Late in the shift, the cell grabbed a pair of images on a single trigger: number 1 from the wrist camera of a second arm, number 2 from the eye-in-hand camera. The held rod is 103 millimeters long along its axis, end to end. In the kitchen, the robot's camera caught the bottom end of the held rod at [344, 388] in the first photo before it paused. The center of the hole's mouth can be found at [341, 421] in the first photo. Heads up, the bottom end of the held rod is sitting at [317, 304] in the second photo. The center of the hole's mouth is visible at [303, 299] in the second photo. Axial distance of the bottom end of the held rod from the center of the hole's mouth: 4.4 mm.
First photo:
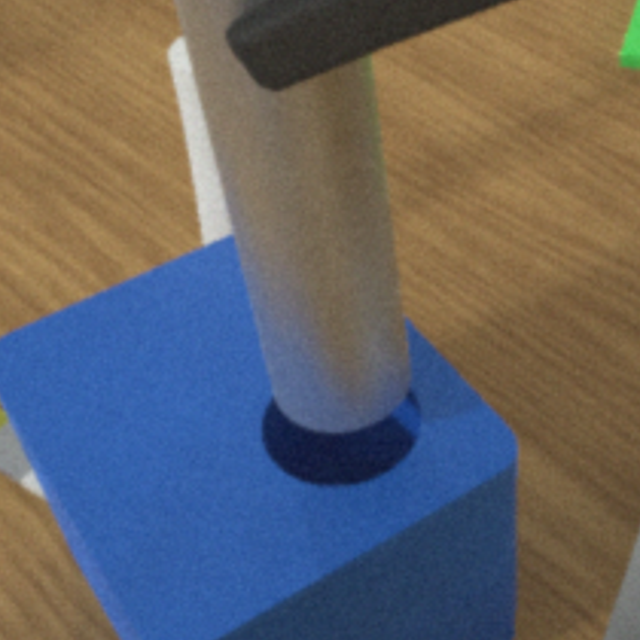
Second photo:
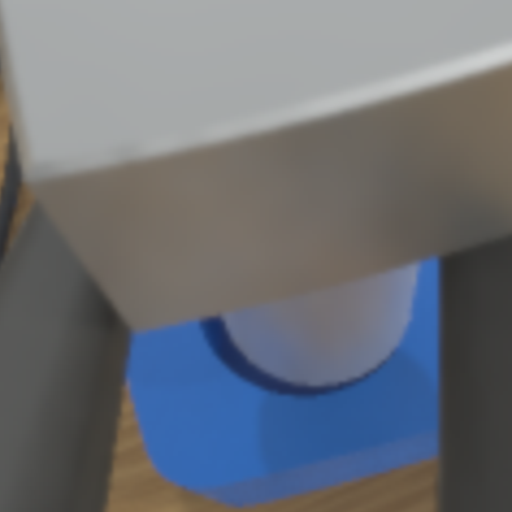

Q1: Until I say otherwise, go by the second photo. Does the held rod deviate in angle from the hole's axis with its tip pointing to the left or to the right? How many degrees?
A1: Left, 1°
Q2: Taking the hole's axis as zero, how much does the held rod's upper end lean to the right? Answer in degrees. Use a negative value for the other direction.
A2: 1
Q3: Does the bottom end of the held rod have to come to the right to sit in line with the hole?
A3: No
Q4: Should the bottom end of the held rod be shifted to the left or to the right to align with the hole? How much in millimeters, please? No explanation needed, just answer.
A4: Left, 1.6 mm
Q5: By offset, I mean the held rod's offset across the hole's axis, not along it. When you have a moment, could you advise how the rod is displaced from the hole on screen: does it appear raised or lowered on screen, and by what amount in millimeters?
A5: Lowered, 1.2 mm
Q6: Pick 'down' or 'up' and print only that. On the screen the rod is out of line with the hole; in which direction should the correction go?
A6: up
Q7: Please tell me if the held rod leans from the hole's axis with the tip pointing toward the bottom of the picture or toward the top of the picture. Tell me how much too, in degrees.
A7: Down, 1°
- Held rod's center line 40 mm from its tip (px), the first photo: [297, 139]
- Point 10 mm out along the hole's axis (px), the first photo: [333, 371]
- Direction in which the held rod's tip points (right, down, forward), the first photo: [0.04, 0.69, 0.72]
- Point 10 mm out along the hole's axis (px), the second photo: [297, 282]
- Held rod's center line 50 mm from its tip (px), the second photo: [301, 175]
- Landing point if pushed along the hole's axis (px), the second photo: [319, 310]
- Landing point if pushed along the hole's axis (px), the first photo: [347, 410]
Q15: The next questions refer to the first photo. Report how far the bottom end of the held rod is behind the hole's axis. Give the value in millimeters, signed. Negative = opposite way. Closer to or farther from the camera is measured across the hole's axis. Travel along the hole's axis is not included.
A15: 1.7
